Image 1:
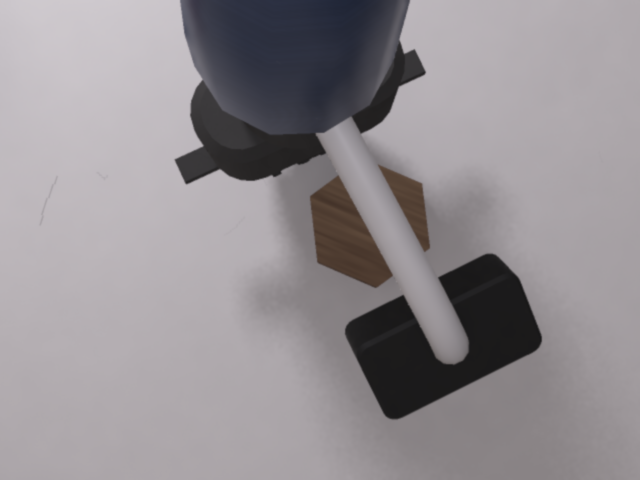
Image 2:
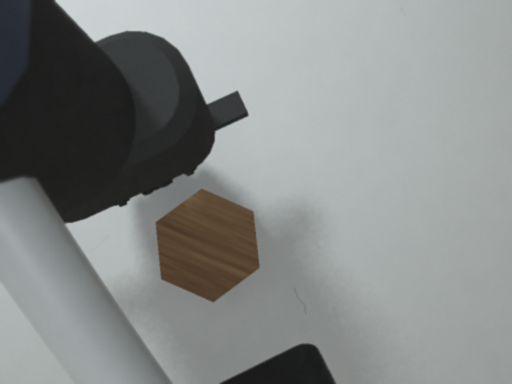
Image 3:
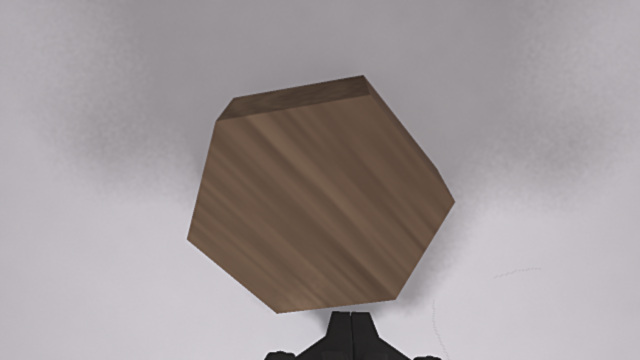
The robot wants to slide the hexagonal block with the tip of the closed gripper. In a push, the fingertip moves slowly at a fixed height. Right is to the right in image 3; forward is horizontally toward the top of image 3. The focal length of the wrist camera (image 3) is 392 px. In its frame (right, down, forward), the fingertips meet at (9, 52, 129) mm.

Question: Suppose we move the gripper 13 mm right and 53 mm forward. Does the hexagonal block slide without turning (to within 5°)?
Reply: No

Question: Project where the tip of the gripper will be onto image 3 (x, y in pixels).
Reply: (405, 199)

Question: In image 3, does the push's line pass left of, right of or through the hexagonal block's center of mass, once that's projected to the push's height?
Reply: Right of it
